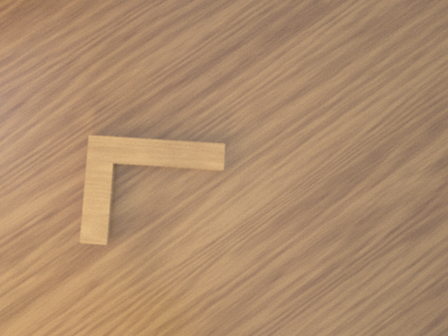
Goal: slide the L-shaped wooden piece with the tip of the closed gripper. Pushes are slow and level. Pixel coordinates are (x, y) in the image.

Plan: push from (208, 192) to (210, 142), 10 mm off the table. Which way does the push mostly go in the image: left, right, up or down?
up

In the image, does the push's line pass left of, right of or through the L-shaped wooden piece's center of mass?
Right of it

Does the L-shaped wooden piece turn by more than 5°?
Yes
